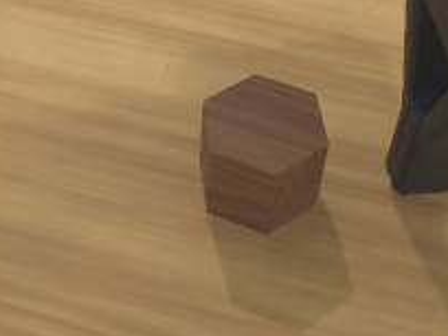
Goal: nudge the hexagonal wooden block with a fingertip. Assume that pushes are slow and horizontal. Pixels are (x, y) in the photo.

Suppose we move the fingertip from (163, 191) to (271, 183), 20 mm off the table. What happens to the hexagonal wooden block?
It slides, and turns counterclockwise by about 50° (seen from above).
